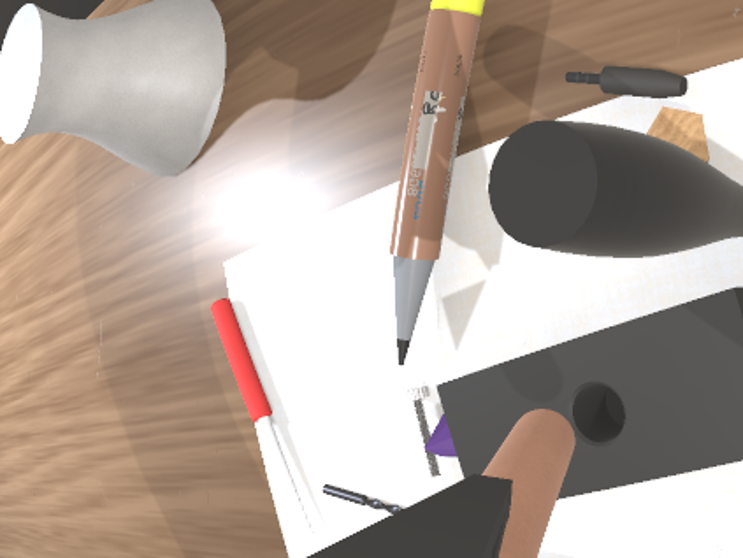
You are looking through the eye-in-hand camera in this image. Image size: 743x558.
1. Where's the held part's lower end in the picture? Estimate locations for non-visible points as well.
(544, 437)
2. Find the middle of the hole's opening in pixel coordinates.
(596, 414)
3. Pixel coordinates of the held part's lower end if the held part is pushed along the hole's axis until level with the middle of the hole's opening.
(592, 419)
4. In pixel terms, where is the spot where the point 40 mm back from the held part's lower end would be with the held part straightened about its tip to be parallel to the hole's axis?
(427, 484)
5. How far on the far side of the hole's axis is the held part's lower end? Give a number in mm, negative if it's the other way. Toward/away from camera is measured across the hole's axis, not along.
2
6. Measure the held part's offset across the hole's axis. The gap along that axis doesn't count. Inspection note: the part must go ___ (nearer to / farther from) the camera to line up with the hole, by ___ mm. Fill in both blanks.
Nearer to, 2 mm
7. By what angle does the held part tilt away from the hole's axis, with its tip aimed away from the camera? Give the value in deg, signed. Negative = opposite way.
22.2
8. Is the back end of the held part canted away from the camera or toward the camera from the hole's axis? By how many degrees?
toward, 22.2 degrees
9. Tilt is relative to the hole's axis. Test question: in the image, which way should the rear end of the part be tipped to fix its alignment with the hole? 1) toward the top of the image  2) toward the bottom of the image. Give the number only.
1
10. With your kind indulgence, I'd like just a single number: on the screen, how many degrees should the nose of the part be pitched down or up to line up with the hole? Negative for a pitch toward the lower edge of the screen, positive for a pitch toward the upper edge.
-11.3°
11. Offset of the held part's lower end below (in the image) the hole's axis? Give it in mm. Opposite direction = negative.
1
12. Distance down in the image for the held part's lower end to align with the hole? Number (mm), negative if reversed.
-1
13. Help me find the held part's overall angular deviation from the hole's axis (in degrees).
24.8 degrees
